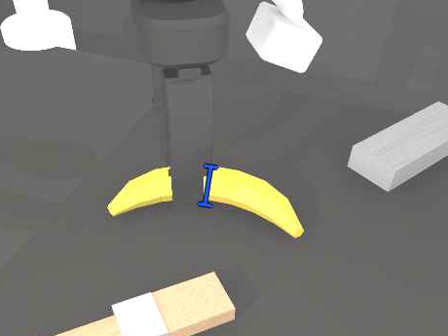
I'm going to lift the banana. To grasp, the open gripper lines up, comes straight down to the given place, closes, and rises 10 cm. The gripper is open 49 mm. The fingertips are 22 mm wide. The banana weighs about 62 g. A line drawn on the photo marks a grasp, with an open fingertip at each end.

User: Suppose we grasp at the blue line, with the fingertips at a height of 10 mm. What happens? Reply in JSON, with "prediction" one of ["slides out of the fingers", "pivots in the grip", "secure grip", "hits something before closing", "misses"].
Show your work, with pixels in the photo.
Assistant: Open fingertips: (204, 204) and (210, 166)
Way in: clear.
The fingers overlap it by 15 mm from their tips.
Width at the pads: 29 mm
Once gripped, the pads press on it about 5° from head-on.
Weight: about 62 g
Center of mass: (208, 190), 8 mm horizontally from the middle of where it's gripped
The pads can hold that.
Answer: {"prediction": "secure grip"}
